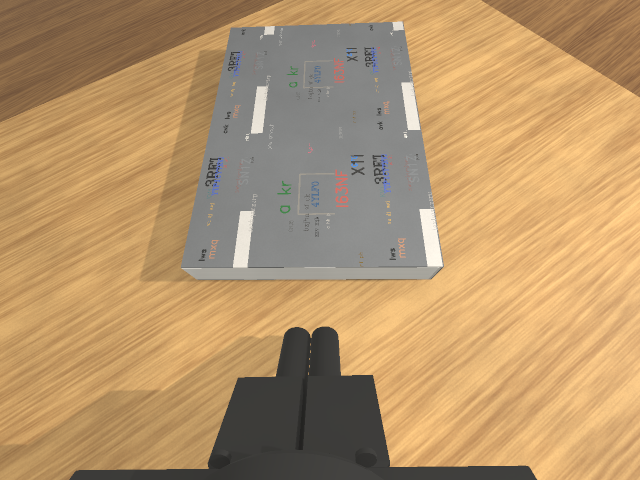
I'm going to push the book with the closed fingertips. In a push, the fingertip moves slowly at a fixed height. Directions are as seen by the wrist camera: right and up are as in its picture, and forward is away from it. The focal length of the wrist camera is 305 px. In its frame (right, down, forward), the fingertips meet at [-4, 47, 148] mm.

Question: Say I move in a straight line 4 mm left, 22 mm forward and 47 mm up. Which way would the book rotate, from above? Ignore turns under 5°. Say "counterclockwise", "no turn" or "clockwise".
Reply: no turn

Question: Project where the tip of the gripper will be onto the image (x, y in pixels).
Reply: [304, 239]
